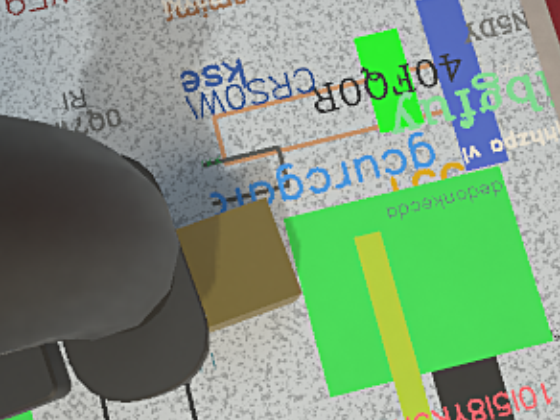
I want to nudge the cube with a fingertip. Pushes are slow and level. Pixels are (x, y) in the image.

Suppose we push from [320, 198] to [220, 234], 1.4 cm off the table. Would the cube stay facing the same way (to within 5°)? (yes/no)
no
